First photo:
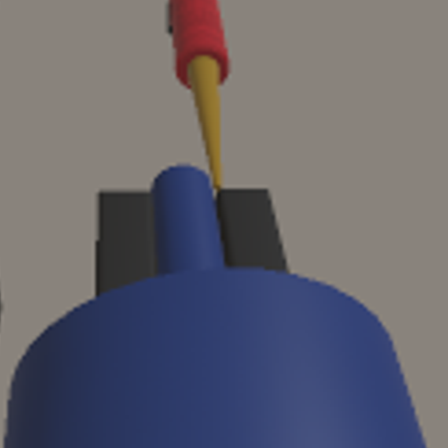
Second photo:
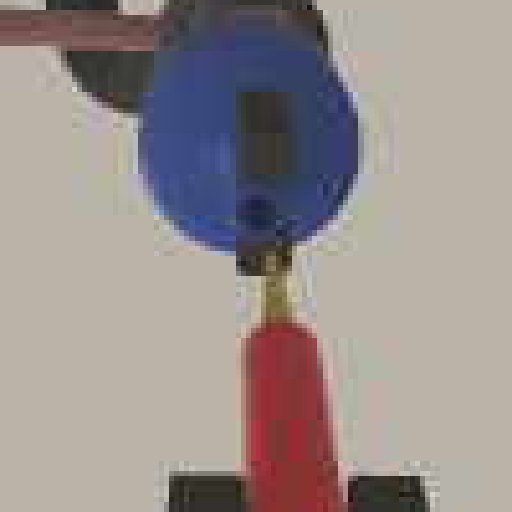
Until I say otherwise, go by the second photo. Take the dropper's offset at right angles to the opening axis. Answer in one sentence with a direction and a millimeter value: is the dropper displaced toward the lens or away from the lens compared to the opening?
It is displaced 8 mm away from the lens.
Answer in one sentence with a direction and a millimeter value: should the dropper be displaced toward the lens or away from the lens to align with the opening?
It should be displaced 8 mm toward the lens.
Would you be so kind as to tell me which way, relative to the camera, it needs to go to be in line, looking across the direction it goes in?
Toward the camera
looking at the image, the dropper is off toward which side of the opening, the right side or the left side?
the right side
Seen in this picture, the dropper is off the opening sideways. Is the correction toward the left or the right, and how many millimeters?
Toward the left, 2 mm
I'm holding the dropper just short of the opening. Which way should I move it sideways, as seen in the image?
Left.
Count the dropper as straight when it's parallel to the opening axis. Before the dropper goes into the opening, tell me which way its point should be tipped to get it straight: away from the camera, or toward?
Away
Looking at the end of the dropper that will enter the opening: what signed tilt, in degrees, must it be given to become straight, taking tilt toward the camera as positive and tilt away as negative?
-2°
